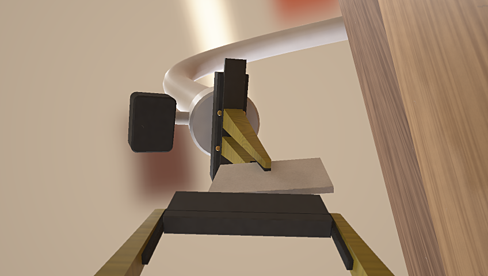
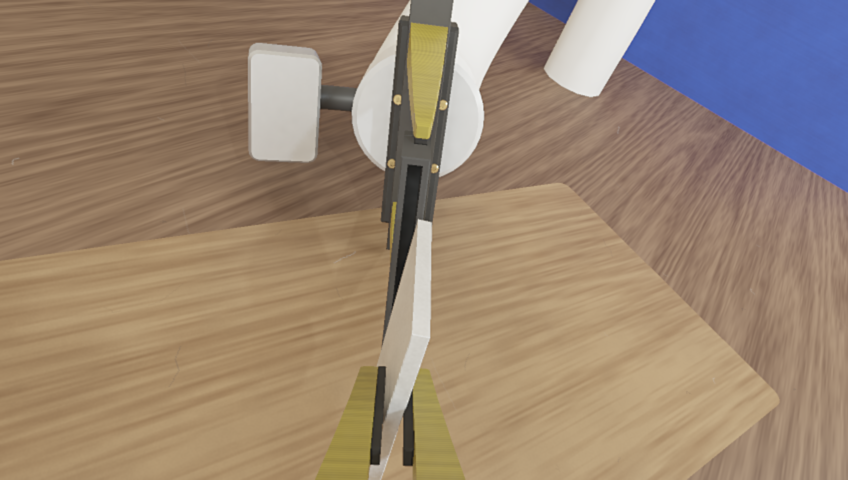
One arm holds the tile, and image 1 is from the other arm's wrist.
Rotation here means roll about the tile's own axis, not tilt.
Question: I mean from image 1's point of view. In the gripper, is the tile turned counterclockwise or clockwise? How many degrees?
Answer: Counterclockwise, 9.9°

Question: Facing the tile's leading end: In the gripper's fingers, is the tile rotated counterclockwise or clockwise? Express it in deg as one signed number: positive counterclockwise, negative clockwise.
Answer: +9.9

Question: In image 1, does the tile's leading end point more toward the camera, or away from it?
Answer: Toward

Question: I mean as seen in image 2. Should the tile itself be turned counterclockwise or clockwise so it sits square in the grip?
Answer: Counterclockwise

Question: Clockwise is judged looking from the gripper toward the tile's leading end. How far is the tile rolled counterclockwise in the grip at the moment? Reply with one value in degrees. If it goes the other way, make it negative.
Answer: -9.9

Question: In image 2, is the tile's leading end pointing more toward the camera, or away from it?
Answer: Away
